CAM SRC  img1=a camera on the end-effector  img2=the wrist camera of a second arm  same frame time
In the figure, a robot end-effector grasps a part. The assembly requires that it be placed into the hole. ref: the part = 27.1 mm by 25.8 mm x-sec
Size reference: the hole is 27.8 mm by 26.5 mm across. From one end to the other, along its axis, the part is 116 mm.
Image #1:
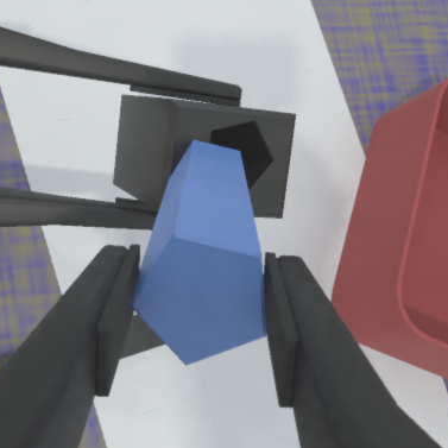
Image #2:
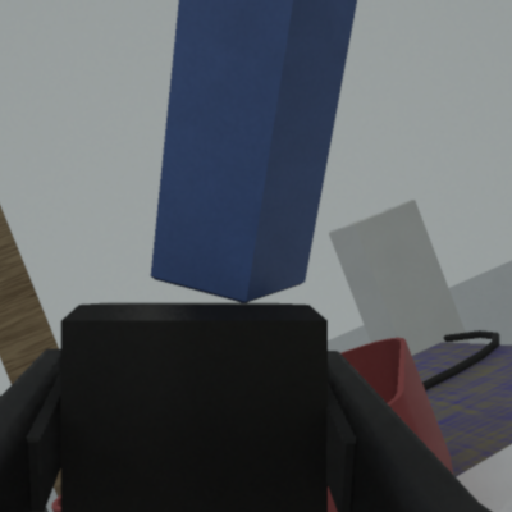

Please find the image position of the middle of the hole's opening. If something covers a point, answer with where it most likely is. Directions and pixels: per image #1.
(238, 157)
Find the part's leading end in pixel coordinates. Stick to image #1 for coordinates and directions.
(208, 176)
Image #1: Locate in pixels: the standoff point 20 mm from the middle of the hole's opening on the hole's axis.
(262, 164)
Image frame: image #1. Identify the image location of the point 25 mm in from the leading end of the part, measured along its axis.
(208, 192)
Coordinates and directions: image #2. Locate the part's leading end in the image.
(222, 273)
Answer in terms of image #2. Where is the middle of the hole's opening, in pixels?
(181, 303)
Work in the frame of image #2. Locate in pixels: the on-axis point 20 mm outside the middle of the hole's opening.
(181, 198)
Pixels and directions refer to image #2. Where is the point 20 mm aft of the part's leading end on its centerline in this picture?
(239, 159)
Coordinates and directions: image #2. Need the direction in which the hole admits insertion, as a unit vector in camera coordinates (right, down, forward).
[0.00, 1.00, 0.01]
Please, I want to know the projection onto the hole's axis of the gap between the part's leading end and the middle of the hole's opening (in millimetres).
5.2
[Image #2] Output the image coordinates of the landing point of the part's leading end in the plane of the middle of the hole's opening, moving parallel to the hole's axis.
(222, 303)
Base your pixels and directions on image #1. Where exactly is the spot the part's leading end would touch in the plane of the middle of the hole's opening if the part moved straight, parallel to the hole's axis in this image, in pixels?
(203, 174)
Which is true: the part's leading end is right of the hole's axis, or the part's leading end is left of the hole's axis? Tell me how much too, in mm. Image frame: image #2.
7.6 mm right
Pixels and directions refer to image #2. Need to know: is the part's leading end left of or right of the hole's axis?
right
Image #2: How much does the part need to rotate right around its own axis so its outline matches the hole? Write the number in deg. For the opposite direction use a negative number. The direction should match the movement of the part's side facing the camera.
24
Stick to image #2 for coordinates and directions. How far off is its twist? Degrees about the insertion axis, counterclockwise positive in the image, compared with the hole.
-24
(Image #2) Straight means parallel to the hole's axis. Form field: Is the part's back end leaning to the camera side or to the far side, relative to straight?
The back end leans 21° to the camera side.
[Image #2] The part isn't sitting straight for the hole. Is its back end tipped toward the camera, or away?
Toward
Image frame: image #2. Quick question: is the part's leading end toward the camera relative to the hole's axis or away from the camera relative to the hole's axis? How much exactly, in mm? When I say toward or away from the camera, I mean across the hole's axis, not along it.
12.8 mm toward
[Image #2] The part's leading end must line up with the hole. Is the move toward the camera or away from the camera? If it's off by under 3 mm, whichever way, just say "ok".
away
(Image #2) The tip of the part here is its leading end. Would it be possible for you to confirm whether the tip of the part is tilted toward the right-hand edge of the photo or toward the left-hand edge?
It is tilted toward the left-hand edge.
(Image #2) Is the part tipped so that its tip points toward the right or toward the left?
Its tip points toward the left.
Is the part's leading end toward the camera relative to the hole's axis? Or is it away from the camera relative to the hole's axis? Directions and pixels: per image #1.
toward
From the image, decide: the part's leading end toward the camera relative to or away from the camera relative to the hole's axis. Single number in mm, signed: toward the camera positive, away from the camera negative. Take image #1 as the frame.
11.4
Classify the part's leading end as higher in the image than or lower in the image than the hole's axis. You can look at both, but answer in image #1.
lower
